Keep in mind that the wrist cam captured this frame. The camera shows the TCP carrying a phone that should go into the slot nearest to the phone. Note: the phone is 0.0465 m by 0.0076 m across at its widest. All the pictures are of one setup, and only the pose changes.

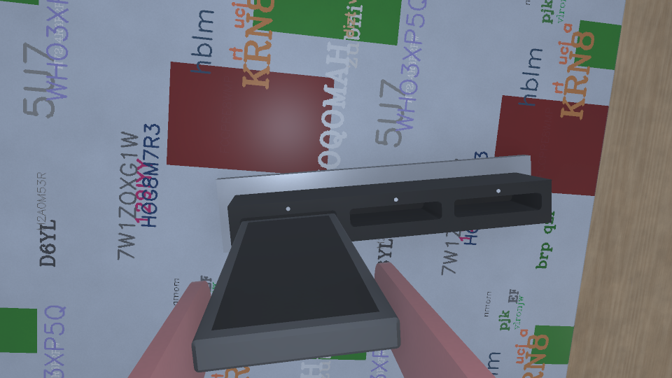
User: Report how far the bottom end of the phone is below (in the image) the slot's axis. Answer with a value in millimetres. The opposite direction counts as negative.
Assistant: 0.0

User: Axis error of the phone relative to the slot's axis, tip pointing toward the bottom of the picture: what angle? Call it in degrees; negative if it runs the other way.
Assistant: 0.0

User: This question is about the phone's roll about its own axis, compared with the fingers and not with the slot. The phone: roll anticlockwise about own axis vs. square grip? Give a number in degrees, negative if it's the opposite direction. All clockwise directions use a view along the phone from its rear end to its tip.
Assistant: 0.0

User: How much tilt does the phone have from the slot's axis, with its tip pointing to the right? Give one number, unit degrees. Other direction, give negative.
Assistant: 0.0

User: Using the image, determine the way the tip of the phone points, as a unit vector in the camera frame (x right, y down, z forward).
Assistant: [-0.12, -0.13, 0.98]

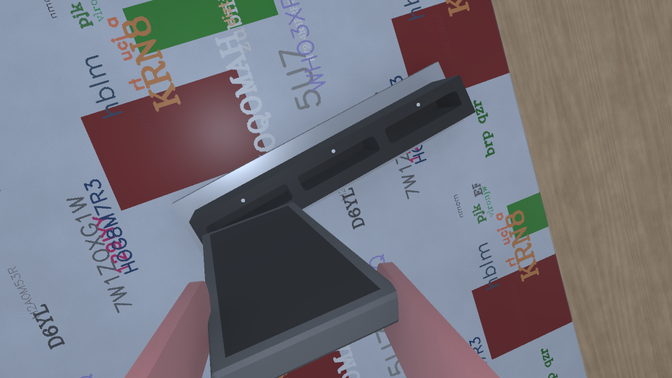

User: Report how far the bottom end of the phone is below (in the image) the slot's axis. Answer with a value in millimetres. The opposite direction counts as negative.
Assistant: 2.5

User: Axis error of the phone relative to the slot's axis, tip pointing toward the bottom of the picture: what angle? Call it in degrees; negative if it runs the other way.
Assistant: -1.3

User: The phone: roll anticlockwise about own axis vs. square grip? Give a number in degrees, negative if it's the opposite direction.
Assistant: 13.9

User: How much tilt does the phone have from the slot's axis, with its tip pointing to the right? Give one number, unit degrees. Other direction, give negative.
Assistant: -4.5

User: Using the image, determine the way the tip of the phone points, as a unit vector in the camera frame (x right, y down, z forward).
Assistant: [-0.29, -0.13, 0.95]

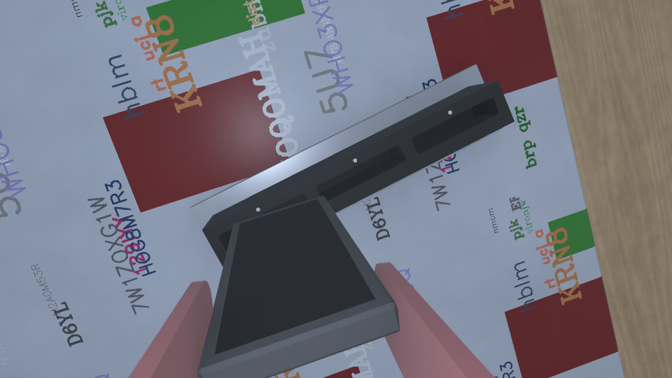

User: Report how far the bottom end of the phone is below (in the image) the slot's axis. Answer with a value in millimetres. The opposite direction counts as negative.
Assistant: -4.5

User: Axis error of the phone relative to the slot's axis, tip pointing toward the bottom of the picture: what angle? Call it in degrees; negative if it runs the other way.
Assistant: -2.5

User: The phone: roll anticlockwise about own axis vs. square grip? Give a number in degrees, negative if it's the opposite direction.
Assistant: 12.7

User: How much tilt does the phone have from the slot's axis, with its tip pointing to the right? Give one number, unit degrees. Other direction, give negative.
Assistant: -2.2

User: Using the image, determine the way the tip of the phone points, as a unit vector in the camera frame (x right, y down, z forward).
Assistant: [-0.16, -0.18, 0.97]

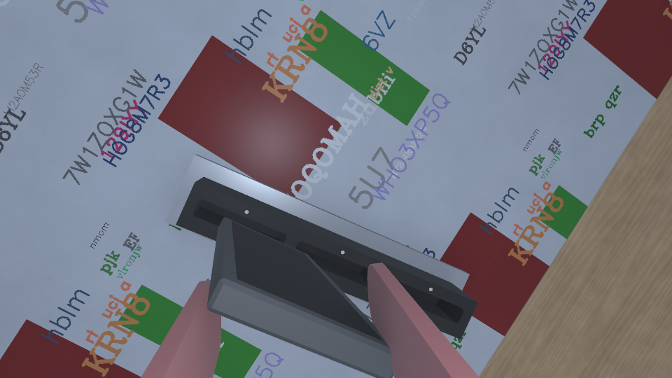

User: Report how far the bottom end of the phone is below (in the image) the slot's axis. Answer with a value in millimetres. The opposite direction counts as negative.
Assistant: 7.2

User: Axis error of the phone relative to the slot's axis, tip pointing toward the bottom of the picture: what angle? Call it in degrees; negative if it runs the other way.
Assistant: 3.2

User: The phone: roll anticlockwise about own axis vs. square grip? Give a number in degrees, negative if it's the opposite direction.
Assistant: -30.8

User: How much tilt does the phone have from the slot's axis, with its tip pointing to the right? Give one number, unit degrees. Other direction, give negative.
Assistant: -4.1

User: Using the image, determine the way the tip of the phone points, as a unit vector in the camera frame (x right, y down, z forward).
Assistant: [-0.23, -0.04, 0.97]
